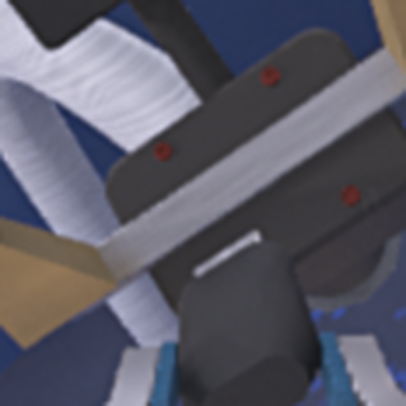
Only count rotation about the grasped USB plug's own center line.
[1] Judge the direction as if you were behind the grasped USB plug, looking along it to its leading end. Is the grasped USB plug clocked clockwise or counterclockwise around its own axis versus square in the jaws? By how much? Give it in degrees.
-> Counterclockwise, 30 degrees
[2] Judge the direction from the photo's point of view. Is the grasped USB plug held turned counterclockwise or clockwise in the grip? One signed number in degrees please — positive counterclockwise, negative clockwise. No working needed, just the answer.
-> 30
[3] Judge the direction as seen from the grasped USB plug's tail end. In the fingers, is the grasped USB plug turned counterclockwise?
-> Yes
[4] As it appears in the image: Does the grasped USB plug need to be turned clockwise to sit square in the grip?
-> Yes
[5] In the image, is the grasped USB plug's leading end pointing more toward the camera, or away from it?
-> Away
